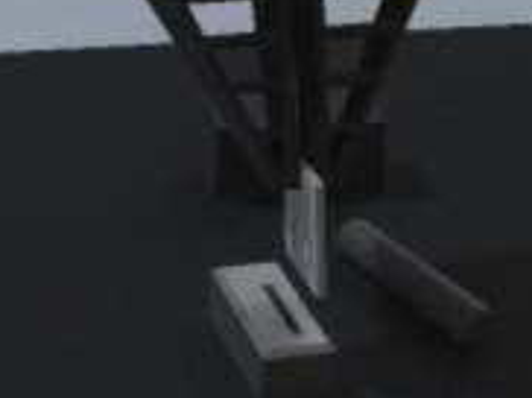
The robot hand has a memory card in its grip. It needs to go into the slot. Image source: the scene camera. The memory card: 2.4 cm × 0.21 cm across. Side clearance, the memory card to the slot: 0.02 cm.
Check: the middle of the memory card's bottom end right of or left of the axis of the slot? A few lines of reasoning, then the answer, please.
Leading end at [305, 275], slot at [283, 308]
Gap along the axis ≈ 9.0 mm
Pushed straight in, it lands at [303, 305]
Its miss has a component of 20.0 px right
Scale that way ≈ 4.05 px/mm
Offset = 20.0 / 4.05 = 4.9 mm
Final answer: Right
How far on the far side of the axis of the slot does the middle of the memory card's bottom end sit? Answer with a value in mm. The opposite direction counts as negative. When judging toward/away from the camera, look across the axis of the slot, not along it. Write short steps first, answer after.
Leading end at [305, 275], slot at [283, 308]
Gap along the axis ≈ 9.0 mm
Pushed straight in, it lands at [303, 305]
Its miss has a component of 4.8 px away from the camera
Scale that way ≈ 2.0 px/mm
Offset = 4.8 / 2.0 = 2.4 mm
Final answer: 2.4
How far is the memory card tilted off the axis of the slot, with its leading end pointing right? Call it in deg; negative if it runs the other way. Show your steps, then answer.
Leading end at [305, 275]
30 mm back along its center line: [303, 171]
If it were straight, that would be at [313, 170]
The difference has a component of 9.5 px left
At about 4.21 px/mm, that's 9.5 / 4.21 = 2.3 mm
Its upper end leans asin(2.3 / 30) = 4° that way, so its leading end points right
Final answer: 4
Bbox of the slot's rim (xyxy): [263, 284, 303, 334]
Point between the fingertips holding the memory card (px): [303, 188]
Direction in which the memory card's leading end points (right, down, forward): [0.15, 0.88, 0.46]
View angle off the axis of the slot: 59 deg
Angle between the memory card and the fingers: 28 deg
